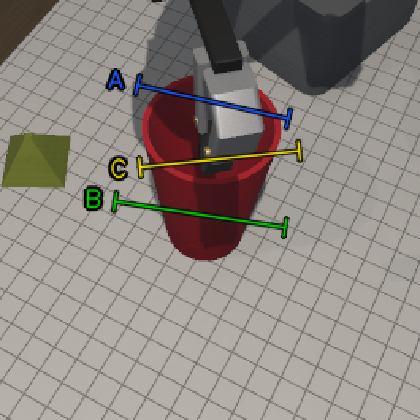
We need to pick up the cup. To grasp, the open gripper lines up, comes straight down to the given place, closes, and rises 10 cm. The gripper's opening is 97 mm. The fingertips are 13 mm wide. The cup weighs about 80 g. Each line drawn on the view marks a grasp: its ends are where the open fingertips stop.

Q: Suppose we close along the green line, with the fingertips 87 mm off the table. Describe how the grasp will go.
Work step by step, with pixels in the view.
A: Open fingertips: [115, 201] and [284, 227]
Way in: clear.
The fingers overlap it by 28 mm from their tips.
They meet a corner or a slope.
That's too steep for friction to hold.
Answer: It slips out as the fingers close.
